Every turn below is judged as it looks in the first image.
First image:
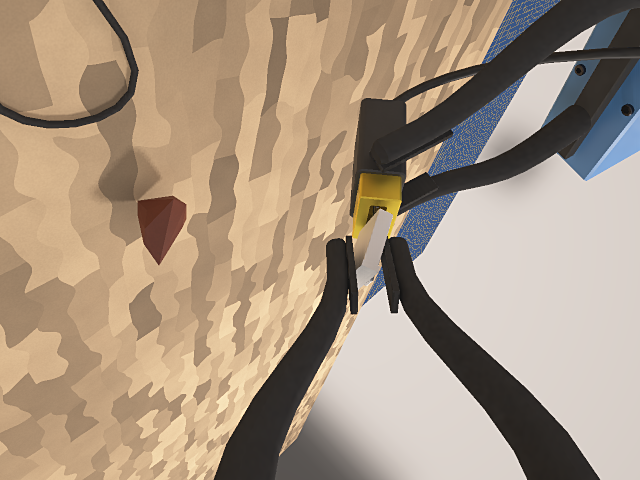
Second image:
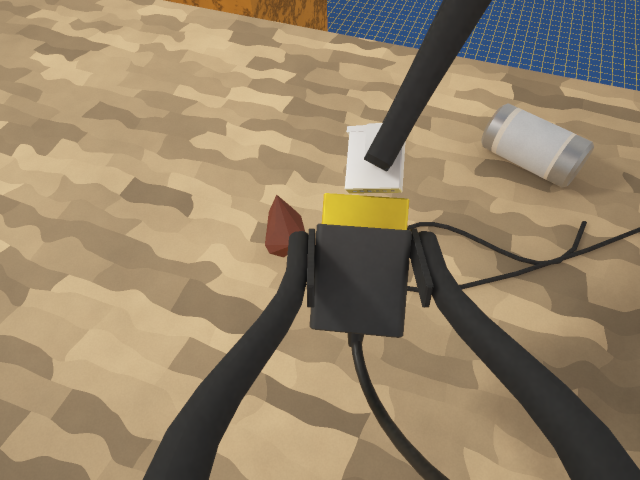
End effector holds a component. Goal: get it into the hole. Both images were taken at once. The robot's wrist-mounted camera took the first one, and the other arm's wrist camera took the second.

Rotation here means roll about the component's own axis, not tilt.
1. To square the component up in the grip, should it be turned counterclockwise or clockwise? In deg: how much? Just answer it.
counterclockwise, 18 degrees

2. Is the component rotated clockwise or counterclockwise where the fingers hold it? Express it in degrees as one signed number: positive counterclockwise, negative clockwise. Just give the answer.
-18
